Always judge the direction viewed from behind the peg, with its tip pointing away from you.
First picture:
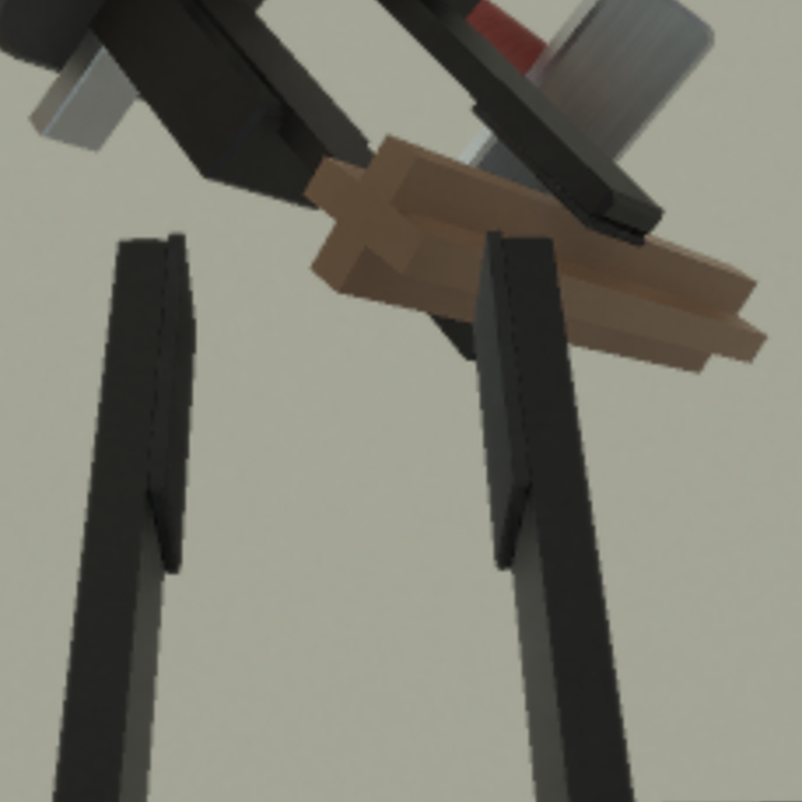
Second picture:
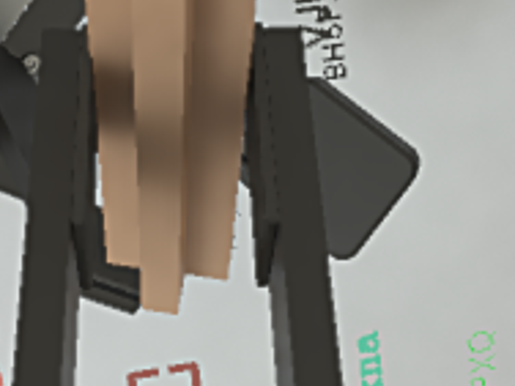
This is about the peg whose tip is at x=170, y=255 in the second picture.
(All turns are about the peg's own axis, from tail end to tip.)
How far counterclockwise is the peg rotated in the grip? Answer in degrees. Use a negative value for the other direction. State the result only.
-10
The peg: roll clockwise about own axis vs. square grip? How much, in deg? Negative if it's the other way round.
10
